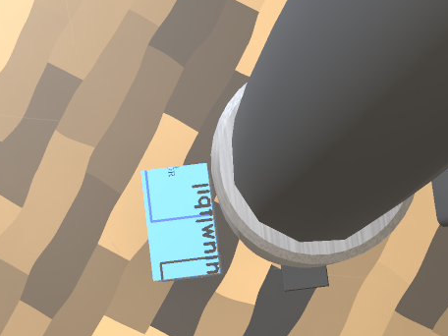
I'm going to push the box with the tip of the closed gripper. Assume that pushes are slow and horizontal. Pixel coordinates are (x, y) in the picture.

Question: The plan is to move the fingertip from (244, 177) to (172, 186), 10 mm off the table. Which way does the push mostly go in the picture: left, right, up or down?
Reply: left

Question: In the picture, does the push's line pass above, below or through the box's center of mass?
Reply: Above it

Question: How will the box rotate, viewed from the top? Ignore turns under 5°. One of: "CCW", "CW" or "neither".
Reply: CCW
